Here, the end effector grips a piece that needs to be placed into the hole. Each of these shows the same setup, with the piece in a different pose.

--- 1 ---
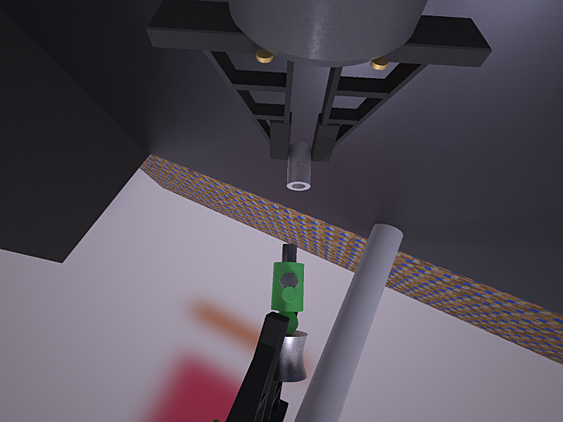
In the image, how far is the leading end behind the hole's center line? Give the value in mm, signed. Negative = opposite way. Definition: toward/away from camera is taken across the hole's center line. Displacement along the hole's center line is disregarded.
-2.3
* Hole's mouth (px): (298, 186)
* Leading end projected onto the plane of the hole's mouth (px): (292, 184)
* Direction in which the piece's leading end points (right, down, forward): [0.05, -0.95, 0.31]
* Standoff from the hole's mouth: 32.9 mm

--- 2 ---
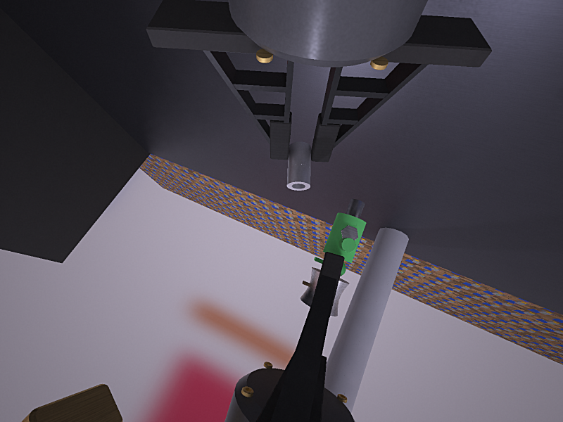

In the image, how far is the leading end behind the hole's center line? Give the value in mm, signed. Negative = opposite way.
0.0
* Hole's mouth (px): (298, 186)
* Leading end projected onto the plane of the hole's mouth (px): (357, 184)
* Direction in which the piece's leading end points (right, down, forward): [0.37, -0.92, 0.08]
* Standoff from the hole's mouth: 9.2 mm

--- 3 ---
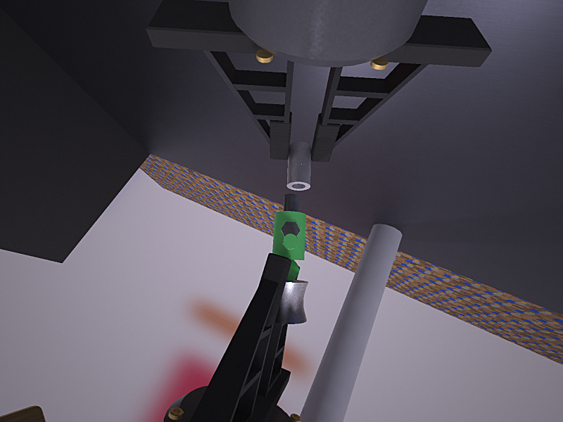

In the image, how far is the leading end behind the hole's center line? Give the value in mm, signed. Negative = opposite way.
-12.3
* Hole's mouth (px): (298, 186)
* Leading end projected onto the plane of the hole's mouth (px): (292, 177)
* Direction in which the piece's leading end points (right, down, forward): [0.06, -0.98, 0.20]
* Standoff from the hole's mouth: 10.0 mm

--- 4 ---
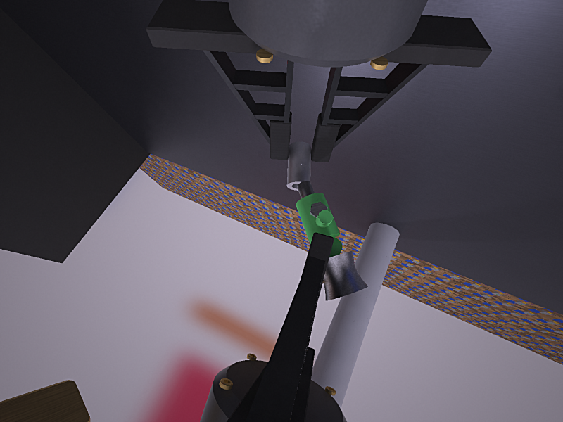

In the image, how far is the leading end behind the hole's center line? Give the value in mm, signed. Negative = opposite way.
-7.3
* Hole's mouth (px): (298, 186)
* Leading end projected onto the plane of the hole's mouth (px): (303, 181)
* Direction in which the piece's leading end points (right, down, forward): [-0.31, -0.90, 0.31]
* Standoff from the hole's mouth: 1.6 mm

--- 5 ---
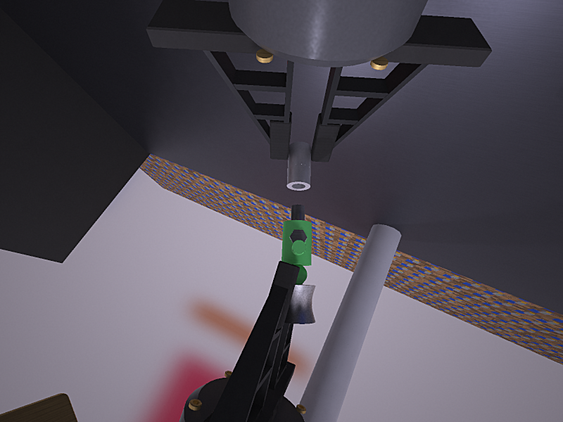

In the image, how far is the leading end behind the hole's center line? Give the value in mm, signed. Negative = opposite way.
0.0
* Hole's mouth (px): (298, 186)
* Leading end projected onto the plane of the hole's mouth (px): (298, 186)
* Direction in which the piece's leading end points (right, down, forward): [0.05, -0.96, 0.27]
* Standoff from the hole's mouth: 11.6 mm

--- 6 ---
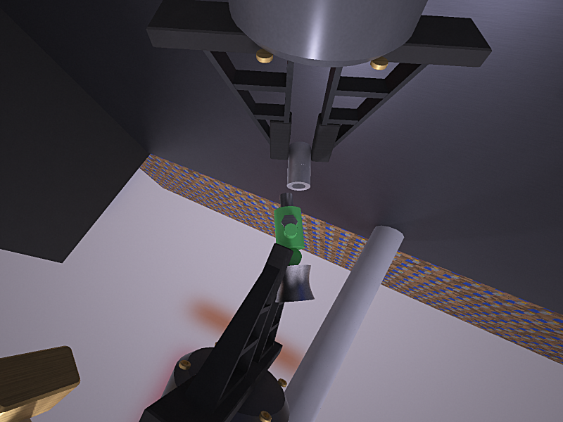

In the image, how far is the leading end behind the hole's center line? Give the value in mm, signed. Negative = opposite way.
5.4
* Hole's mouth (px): (298, 186)
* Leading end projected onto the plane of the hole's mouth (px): (286, 189)
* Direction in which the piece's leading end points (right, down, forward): [-0.07, -0.95, 0.31]
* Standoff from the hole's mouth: 3.4 mm
